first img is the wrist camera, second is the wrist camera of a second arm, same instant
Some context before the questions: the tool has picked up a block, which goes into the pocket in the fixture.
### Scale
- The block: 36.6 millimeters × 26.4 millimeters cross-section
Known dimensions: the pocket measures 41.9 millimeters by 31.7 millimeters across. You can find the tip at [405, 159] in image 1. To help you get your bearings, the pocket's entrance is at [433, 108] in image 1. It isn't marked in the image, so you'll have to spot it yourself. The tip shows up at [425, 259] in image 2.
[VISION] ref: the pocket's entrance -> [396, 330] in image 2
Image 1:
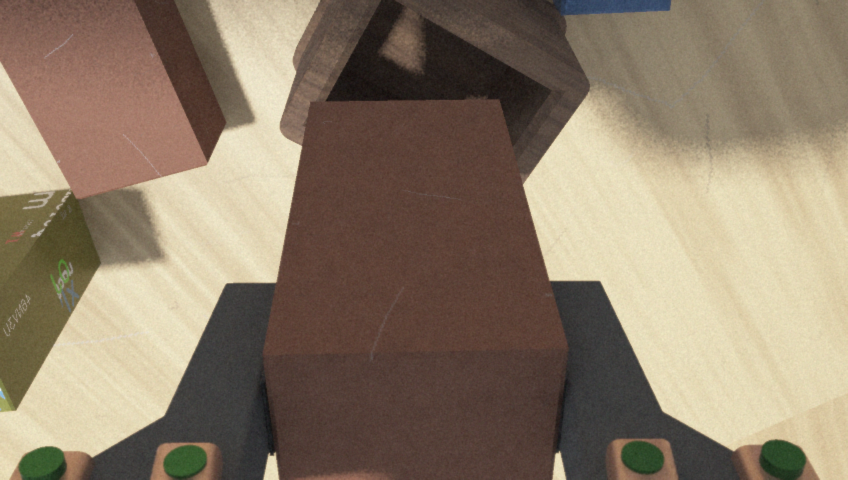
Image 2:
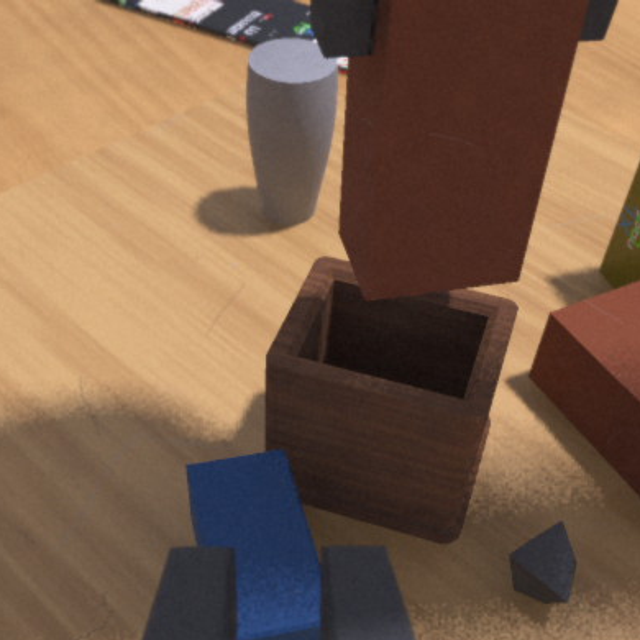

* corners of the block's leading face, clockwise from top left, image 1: [314, 103], [495, 101], [489, 211], [322, 214]
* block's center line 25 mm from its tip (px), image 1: [408, 224]
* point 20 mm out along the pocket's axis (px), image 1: [436, 146]
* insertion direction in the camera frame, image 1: [-0.02, -0.51, 0.86]
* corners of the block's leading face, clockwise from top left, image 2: [341, 237], [478, 221], [514, 282], [367, 300]
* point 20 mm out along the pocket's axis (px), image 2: [406, 264]
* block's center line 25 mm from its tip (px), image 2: [439, 161]
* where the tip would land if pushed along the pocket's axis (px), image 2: [415, 317]
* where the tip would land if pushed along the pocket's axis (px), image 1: [405, 124]
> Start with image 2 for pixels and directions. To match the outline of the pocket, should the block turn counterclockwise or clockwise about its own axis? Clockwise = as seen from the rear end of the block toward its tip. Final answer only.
clockwise
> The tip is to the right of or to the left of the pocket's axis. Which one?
right
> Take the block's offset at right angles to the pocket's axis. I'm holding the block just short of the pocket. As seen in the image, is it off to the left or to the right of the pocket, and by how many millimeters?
To the right, 4.2 mm
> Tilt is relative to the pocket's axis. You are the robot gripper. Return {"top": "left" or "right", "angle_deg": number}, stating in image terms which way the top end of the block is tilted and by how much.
{"top": "left", "angle_deg": 2}
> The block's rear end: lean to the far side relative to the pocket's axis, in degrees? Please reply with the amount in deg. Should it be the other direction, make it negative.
1
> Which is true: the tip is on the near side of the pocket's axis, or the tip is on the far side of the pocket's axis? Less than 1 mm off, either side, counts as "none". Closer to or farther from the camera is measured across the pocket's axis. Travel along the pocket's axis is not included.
far side
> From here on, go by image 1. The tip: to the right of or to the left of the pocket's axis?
left
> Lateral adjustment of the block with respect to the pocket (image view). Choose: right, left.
Right
